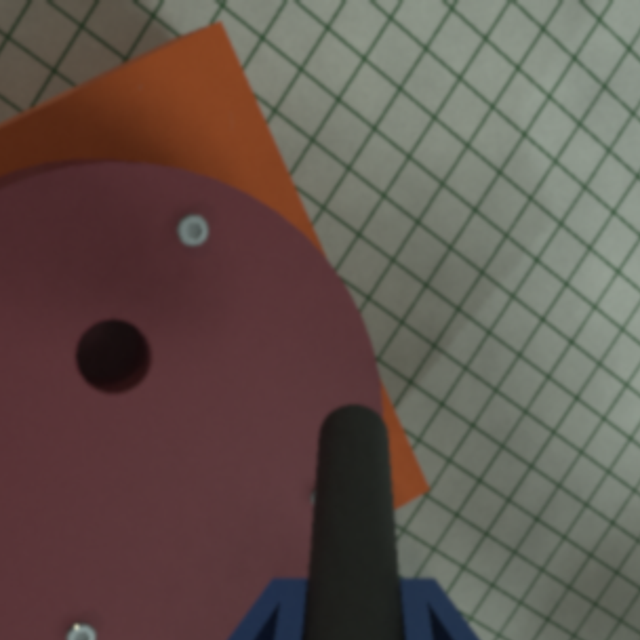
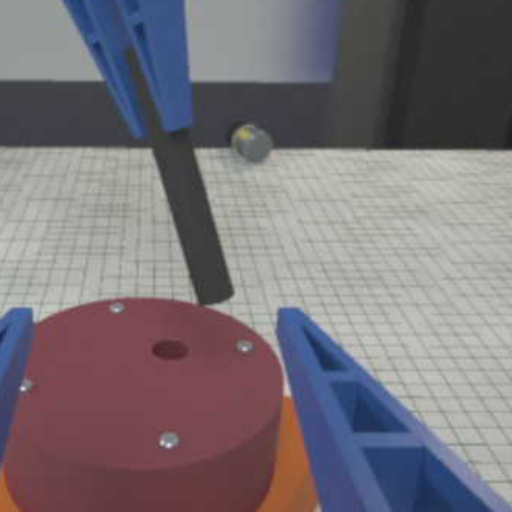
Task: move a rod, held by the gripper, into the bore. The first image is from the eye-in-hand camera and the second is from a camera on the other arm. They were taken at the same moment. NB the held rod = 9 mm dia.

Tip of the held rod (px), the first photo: (353, 437)
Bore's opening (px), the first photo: (113, 356)
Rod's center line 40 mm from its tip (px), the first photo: (353, 586)
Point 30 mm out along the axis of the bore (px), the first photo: (152, 399)
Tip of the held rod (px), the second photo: (216, 297)
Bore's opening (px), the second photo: (170, 349)
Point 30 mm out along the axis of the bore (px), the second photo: (172, 254)
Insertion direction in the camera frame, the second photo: [-0.01, 0.89, 0.45]
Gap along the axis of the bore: 30.8 mm
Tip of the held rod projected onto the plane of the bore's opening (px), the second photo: (210, 403)
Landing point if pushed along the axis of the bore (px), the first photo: (285, 390)
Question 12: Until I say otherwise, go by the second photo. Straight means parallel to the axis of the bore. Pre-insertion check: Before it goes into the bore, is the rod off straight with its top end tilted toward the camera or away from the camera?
Its top end is tilted 11° away from the camera.
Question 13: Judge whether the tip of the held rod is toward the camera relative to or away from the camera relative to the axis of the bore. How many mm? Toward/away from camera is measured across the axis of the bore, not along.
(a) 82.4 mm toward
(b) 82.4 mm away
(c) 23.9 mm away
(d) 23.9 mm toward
d
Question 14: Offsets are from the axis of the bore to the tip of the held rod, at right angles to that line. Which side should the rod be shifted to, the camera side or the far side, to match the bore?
The far side, 23.9 mm.
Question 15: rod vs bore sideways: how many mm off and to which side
11.2 mm, right
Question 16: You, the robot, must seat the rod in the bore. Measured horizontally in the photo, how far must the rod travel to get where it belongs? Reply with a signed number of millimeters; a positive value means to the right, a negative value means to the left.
-11.2 mm
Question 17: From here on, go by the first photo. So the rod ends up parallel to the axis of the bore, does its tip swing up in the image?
No
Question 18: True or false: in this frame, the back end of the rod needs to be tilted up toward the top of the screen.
True
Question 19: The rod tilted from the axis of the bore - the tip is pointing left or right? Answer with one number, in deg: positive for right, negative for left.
20
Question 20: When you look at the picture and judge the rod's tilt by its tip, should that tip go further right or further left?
The tip should go further left.
